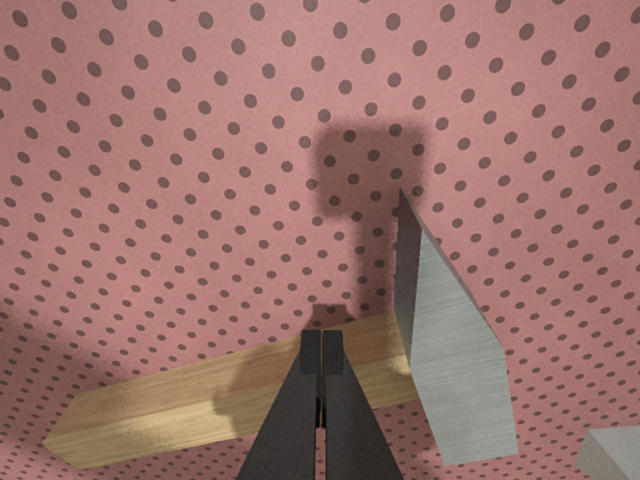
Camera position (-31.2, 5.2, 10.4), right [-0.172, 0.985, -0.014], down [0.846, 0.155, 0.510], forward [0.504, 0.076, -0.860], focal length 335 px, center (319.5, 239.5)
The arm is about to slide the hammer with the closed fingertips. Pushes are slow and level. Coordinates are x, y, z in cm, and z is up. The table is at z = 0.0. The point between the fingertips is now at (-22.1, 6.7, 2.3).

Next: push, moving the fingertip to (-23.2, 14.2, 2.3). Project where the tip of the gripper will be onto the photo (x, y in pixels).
(537, 354)

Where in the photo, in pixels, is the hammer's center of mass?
(427, 362)

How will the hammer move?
It slides, and turns clockwise by about 35° (seen from above).

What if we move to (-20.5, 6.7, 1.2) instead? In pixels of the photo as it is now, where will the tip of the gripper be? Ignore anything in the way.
(315, 353)

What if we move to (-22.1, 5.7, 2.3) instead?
(292, 343)

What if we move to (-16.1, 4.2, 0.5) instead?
(247, 397)

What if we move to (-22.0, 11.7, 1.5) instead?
(448, 349)

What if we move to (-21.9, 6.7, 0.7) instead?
(321, 318)
